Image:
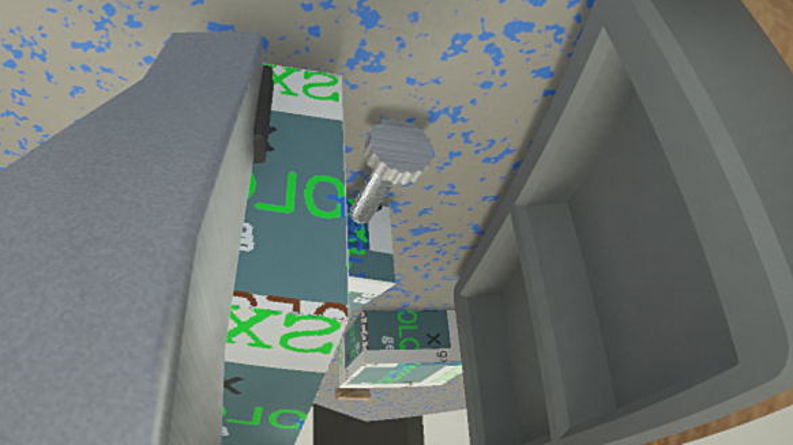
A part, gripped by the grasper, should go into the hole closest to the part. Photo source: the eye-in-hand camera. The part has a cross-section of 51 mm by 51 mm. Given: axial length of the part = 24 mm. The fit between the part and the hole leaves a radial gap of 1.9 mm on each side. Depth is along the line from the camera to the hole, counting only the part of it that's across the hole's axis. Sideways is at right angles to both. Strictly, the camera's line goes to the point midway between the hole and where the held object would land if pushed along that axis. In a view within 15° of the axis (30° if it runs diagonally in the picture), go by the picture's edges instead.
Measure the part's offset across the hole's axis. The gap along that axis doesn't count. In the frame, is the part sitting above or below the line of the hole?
Above
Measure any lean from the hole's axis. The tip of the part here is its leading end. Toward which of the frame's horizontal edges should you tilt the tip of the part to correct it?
Toward the top edge
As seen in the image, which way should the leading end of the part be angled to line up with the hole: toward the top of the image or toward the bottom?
top
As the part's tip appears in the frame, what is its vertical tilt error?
Tip tilted down
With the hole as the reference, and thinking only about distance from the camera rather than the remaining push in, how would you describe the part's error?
Further from the camera than the target
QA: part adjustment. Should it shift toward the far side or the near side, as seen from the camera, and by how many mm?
Near side, 5.7 mm
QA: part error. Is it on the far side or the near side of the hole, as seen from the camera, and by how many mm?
Far side, 5.7 mm
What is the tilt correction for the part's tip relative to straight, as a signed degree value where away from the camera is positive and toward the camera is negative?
-7°
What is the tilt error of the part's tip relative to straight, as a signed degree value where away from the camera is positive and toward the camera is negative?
+7°
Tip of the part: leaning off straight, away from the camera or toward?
Away
